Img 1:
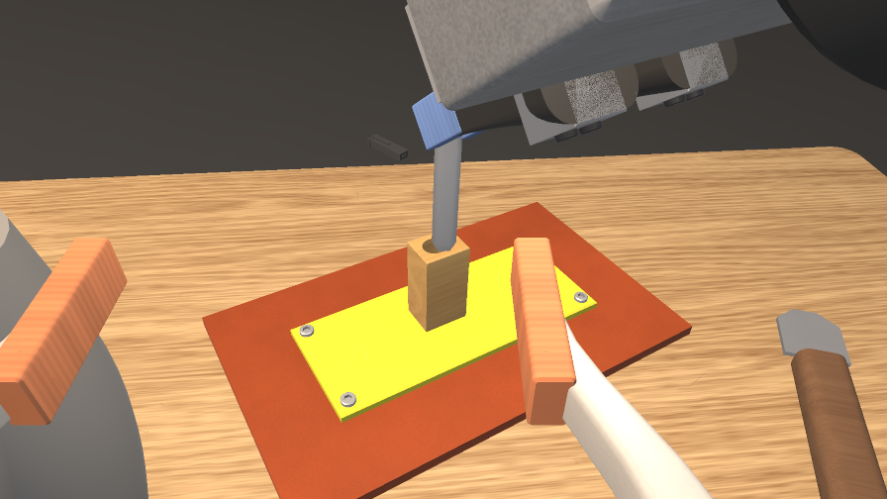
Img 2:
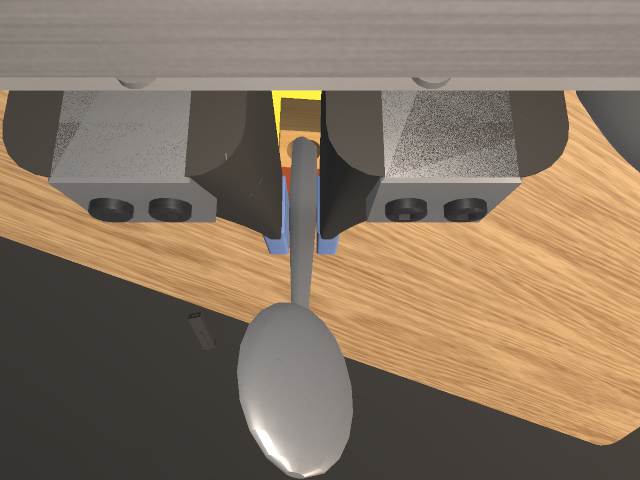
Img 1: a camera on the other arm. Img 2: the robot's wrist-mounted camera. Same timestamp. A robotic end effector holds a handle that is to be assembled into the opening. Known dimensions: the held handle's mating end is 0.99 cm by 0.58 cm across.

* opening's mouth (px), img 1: [438, 244]
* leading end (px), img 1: [443, 248]
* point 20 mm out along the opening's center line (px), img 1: [439, 204]
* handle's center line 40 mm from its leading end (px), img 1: [447, 160]
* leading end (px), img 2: [304, 141]
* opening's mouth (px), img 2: [303, 150]
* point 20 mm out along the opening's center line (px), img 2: [305, 173]
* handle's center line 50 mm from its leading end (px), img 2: [302, 212]
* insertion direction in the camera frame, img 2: [-0.04, -0.57, 0.82]
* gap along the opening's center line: 0.7 mm
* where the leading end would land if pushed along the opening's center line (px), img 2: [304, 141]
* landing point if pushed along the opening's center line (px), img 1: [443, 250]
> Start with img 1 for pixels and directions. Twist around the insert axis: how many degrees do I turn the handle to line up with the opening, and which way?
26.2°, counterclockwise
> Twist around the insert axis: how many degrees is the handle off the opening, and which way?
26.2°, clockwise
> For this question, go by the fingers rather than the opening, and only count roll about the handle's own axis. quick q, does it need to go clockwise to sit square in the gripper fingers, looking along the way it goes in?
no
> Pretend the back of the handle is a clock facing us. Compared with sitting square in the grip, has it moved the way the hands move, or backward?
It has moved the way the hands move, 31.2°.
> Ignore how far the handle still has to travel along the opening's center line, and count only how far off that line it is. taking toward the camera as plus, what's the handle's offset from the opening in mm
+3.6 mm
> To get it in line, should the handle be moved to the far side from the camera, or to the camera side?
To the far side from the camera, 3.6 mm.
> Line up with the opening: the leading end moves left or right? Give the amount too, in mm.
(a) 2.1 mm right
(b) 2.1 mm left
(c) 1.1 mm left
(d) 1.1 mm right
b
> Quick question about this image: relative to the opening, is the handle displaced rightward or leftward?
It's displaced rightward.
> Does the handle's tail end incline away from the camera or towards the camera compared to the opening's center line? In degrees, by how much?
away, 3.1°
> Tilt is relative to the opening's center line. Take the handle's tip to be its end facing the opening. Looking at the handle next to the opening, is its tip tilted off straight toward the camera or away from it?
Its tip is tilted off toward the camera.
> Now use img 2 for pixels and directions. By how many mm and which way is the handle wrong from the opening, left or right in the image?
0.7 mm right
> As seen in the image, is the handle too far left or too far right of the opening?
Too far right
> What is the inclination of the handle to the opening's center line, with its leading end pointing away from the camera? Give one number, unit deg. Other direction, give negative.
-2.0
